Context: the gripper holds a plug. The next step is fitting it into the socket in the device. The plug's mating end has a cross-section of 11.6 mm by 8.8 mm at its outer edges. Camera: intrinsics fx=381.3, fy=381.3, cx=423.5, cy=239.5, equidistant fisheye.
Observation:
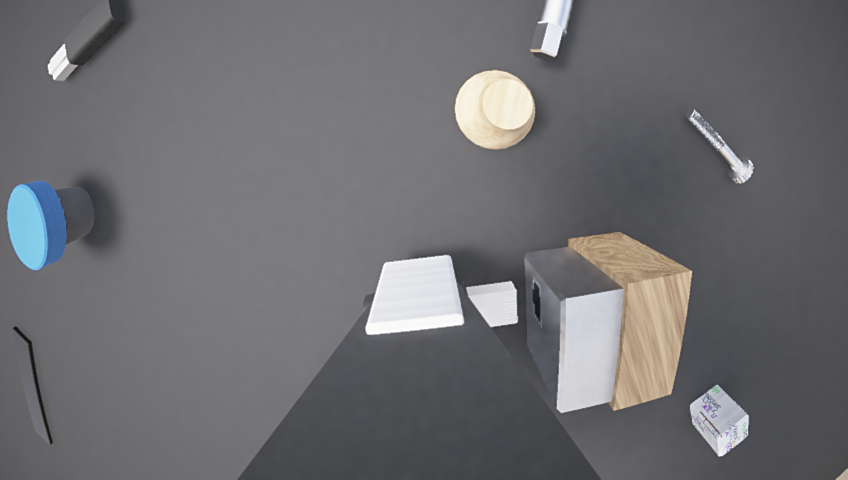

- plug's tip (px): (514, 302)
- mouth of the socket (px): (537, 301)
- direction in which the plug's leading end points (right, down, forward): [0.99, -0.12, -0.04]
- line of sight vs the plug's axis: 80°
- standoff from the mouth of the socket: 7.2 mm
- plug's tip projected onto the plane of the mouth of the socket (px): (536, 298)
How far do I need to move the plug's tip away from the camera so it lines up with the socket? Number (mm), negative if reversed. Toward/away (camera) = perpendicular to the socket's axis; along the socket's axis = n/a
-0.5
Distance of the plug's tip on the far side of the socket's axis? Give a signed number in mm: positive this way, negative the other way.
0.5
